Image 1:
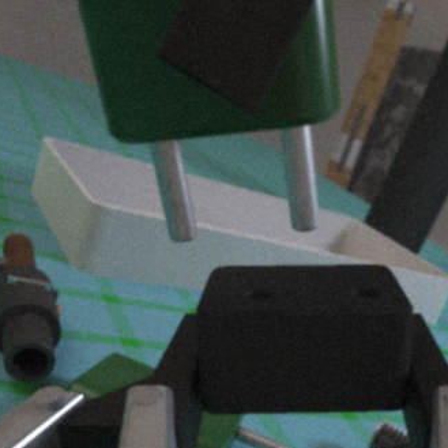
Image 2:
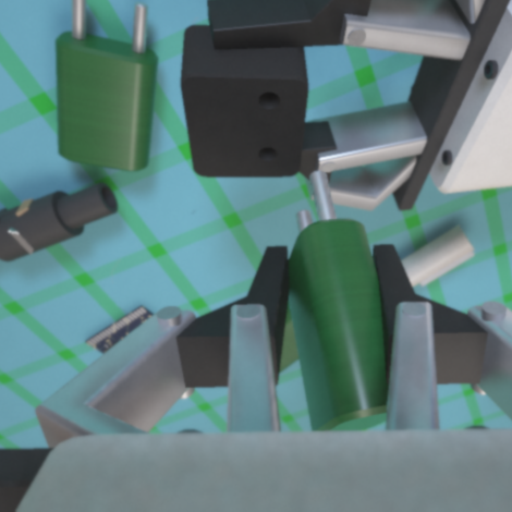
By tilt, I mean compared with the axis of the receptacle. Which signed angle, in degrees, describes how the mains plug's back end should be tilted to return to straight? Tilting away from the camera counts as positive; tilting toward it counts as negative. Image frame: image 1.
+6°
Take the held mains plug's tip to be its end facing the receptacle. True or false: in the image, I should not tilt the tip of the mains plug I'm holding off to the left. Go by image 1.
False
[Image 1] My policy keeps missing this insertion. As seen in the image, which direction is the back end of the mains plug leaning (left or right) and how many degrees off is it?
Left, 6 degrees
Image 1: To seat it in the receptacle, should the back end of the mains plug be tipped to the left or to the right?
right
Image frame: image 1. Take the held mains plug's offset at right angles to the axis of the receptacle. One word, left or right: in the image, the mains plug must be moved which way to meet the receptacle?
right
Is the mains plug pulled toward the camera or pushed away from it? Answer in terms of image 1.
pulled
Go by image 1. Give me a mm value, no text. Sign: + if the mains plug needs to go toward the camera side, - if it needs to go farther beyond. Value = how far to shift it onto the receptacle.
-10.6
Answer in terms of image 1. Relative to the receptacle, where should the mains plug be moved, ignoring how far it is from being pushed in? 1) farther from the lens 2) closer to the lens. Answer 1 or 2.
1
